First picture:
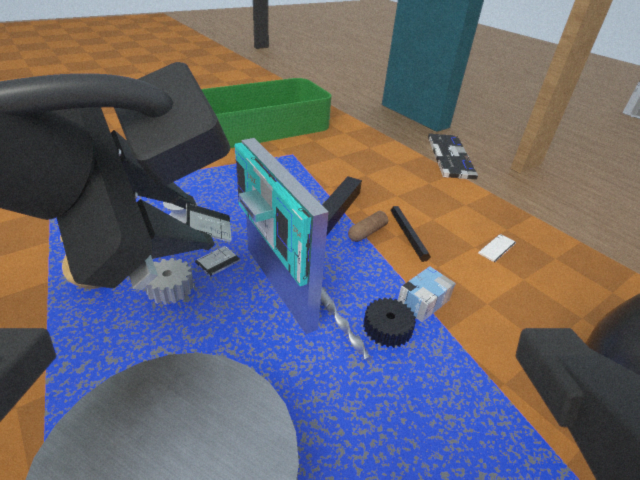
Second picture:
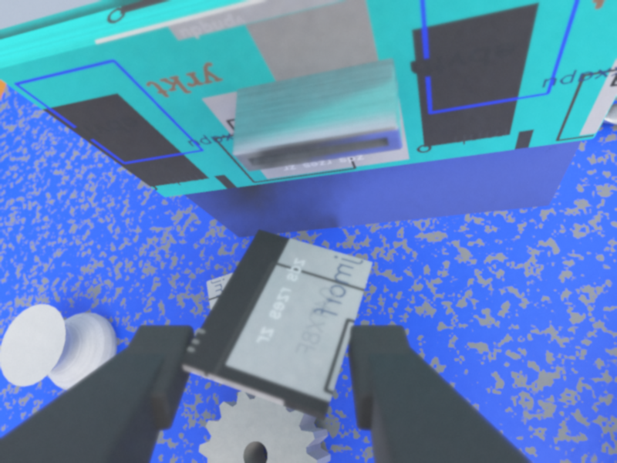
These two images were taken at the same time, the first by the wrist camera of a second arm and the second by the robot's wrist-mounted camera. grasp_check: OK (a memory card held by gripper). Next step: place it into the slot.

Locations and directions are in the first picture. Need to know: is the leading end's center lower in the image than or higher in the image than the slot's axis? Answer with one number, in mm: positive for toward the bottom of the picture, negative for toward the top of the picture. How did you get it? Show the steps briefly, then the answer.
Leading end at x=230, y=228, slot at x=246, y=207
Gap along the axis ≈ 11.2 mm
Pushed straight in, it lands at x=244, y=224
Its miss has a component of 15.5 px toward the bottom of the picture
Scale that way ≈ 1.42 px/mm
Offset = 15.5 / 1.42 = 10.9 mm
=> 10.9

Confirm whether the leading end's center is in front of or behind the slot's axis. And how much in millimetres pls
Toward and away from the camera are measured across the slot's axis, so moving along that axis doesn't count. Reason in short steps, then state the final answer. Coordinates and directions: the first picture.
The first picture: leading end at x=230, y=228, slot at x=246, y=207
The second picture: leading end at x=314, y=248, slot at x=316, y=152
Let g be the gap along the axis, d the offset away from the first picture's camera, and s the offset downward in the first picture
s ≈ 10.9 mm
In the first picture it looks 15.0 mm out along the axis: 0.96 g + 0.29 d - 0.01 s = 15.0
In the second picture it looks -0.5 mm across the axis (right is positive): -0.61 d + 0.79 s = -0.5
Solving: g = 11.2 mm, d = 14.9 mm
=> 14.9 mm behind

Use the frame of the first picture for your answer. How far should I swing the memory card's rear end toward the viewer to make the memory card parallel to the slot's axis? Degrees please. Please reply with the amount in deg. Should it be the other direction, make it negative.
-9

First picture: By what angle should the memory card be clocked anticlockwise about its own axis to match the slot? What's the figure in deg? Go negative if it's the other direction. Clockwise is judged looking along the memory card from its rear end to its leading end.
17

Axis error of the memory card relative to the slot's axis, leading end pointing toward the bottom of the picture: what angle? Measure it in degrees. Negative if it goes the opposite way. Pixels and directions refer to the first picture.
29

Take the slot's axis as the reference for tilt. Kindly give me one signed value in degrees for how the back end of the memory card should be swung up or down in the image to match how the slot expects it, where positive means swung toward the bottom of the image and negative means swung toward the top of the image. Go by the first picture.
+29°

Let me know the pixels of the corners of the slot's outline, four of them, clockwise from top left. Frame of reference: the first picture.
x=239, y=197, x=253, y=215, x=253, y=219, x=239, y=200

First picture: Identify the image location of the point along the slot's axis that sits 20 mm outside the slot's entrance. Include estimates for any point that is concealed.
x=218, y=215

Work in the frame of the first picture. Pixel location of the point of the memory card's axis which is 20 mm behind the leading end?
x=203, y=220

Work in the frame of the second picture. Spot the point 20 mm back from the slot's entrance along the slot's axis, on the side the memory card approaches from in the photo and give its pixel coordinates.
x=316, y=263

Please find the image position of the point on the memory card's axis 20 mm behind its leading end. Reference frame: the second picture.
x=278, y=328

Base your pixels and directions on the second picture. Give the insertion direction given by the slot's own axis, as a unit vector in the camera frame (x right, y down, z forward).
[0.00, -0.93, 0.36]

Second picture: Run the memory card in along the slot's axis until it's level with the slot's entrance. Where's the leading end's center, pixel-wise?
x=314, y=198
